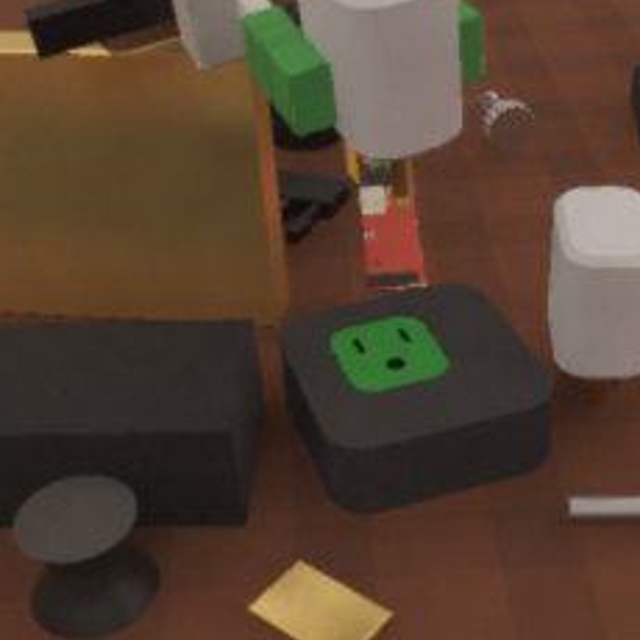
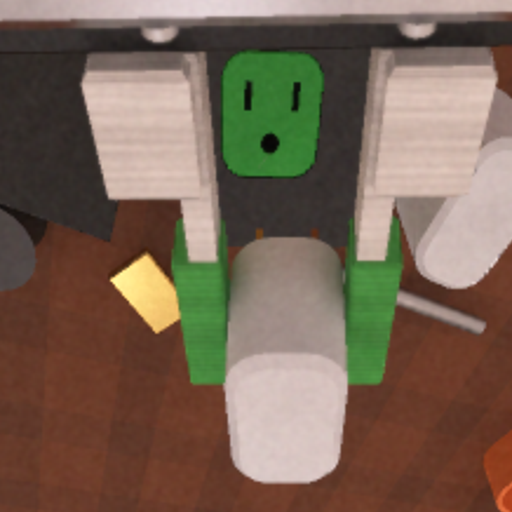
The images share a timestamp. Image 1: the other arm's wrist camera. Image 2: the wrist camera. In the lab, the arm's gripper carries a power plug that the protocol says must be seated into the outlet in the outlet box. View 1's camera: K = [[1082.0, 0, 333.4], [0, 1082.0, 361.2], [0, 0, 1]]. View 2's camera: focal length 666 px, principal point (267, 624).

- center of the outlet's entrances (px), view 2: (271, 119)

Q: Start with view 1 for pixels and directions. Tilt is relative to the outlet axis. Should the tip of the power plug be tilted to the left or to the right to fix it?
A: The tip should be tilted to the left.

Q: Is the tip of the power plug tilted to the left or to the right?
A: The tip is tilted to the right.
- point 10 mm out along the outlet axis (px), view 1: (386, 319)
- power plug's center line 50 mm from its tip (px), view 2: (285, 422)

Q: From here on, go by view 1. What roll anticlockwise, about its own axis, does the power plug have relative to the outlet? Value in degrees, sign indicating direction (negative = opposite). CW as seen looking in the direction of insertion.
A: 4

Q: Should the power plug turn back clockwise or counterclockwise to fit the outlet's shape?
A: clockwise
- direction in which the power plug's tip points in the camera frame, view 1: [0.12, 0.72, 0.69]

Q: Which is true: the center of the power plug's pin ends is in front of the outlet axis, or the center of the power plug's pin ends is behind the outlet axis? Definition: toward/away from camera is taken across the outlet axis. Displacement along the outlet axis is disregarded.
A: in front

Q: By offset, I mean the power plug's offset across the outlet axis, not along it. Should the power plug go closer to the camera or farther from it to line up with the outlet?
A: Farther
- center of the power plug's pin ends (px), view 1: (391, 181)
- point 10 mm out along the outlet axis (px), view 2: (274, 136)
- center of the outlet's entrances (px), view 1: (388, 351)
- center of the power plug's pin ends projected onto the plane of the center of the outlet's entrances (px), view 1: (398, 369)
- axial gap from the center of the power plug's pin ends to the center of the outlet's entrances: 52.6 mm

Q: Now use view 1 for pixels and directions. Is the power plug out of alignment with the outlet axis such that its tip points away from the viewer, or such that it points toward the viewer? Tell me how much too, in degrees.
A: away, 8 deg

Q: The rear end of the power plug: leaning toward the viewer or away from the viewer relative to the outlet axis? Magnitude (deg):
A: toward, 8 deg
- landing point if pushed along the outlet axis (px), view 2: (269, 153)
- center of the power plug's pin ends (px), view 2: (286, 260)

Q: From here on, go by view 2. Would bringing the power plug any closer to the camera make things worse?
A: No

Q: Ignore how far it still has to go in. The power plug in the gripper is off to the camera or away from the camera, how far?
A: Away from the camera, 8.0 mm.
